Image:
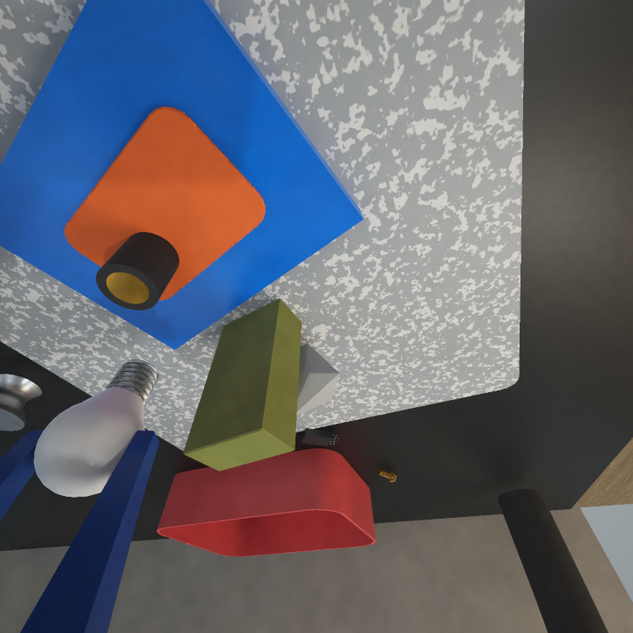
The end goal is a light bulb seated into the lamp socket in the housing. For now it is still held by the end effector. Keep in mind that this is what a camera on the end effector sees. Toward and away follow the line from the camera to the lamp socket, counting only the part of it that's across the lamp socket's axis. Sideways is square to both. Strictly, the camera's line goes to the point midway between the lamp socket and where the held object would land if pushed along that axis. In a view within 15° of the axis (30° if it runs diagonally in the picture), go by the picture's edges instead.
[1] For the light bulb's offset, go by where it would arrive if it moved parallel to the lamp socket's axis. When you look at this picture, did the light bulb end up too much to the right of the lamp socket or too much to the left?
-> right
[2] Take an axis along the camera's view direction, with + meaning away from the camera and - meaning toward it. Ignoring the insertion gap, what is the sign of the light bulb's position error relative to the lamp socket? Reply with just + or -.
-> +
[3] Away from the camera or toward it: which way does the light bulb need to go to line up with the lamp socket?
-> toward
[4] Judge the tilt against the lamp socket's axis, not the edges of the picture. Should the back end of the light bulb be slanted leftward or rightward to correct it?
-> It should be slanted rightward.
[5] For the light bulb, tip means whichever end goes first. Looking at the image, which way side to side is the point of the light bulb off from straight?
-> Right
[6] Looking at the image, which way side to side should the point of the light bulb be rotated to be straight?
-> Left
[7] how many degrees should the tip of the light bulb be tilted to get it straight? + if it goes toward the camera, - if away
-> +6°
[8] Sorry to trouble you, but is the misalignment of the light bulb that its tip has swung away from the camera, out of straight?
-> Yes
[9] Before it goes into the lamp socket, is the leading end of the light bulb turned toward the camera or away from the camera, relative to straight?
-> away
